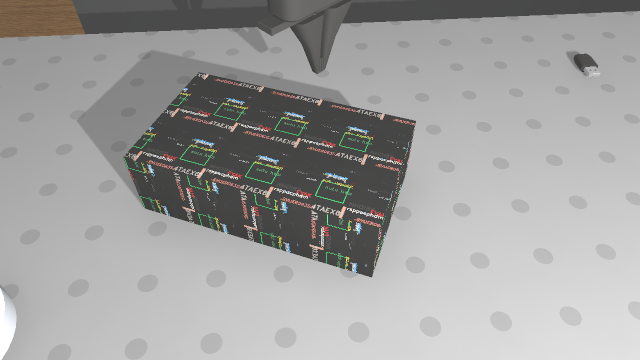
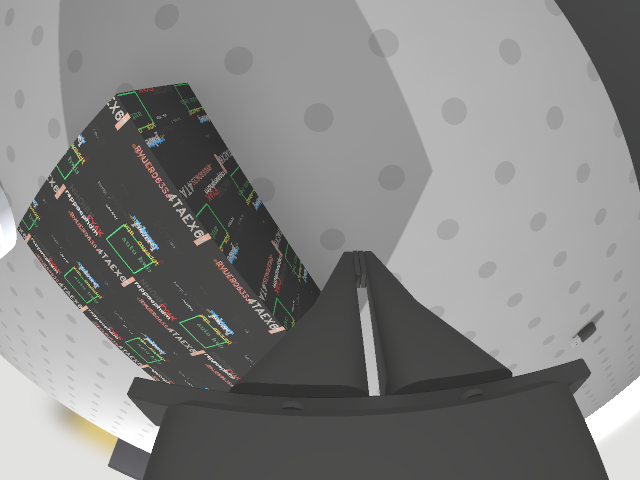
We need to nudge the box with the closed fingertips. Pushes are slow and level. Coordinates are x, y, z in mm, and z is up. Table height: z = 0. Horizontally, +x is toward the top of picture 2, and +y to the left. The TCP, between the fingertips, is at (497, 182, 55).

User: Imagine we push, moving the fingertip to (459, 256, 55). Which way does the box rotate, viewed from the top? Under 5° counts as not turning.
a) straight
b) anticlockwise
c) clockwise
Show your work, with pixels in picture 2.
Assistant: The push goes from (357, 257) to (196, 319).
In picture 2, it goes mostly left.
The center of mass is at (192, 294). Projected to the push's height, it's at (176, 326).
The push's line passes through the center of mass.
Pushing left, through the center of mass, slides it with almost no turn.
Answer: a

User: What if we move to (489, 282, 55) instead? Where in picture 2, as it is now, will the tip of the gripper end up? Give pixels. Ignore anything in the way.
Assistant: (131, 266)

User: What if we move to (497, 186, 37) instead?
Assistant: (346, 233)

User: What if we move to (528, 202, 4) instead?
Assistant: (309, 142)

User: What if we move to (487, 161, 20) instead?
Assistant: (394, 235)

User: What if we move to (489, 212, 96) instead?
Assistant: (262, 358)

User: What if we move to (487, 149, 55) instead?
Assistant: (436, 278)

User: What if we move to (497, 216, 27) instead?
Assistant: (278, 221)

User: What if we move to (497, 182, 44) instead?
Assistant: (355, 242)
